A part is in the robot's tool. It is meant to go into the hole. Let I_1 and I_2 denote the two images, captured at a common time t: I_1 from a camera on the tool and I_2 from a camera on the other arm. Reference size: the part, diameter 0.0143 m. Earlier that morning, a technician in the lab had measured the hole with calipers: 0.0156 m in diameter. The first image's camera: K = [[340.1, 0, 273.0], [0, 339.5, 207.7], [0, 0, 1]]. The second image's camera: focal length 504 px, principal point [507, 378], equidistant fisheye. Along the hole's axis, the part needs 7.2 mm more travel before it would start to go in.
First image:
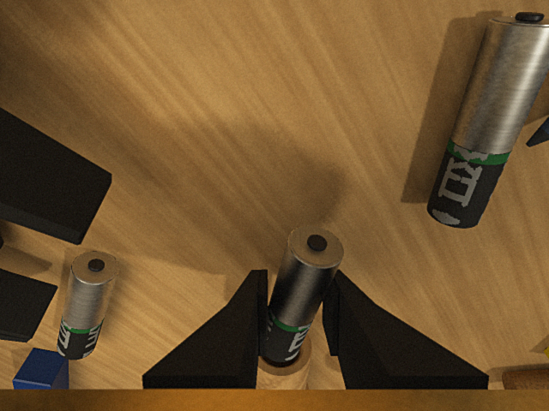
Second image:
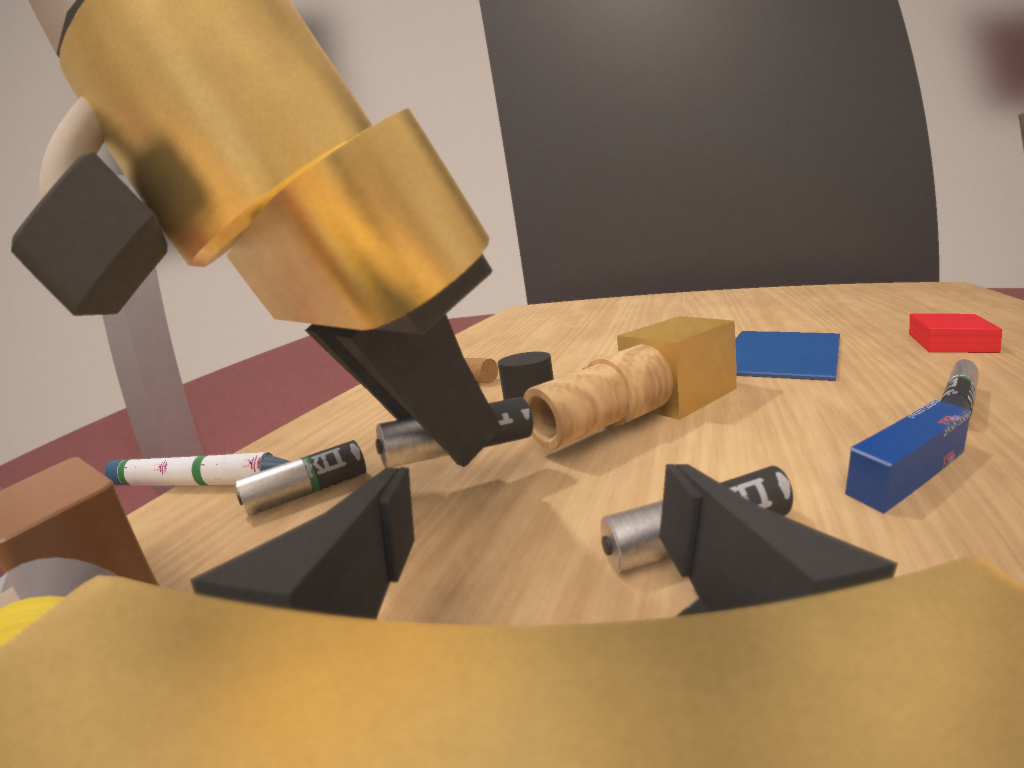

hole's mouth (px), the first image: [280, 345]
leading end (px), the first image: [279, 342]
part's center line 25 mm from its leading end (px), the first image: [294, 301]
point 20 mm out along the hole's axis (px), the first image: [282, 310]
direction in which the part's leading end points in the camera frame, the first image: [-0.17, 0.74, 0.65]
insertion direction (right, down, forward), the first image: [-0.03, 0.81, 0.58]
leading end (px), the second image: [524, 417]
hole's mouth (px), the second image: [541, 419]
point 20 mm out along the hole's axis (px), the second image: [493, 437]
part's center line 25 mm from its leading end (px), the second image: [455, 431]
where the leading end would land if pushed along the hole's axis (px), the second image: [540, 410]
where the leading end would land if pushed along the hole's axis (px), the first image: [278, 353]

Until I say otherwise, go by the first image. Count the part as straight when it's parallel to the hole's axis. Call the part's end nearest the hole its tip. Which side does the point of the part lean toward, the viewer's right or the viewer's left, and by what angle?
The viewer's left, 8°

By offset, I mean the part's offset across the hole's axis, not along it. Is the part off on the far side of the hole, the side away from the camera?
No

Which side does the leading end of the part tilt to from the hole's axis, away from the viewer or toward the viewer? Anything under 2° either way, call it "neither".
away

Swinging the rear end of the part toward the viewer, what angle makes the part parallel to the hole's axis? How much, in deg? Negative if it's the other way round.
-5

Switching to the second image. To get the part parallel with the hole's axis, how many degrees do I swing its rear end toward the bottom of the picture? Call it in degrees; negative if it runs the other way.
8
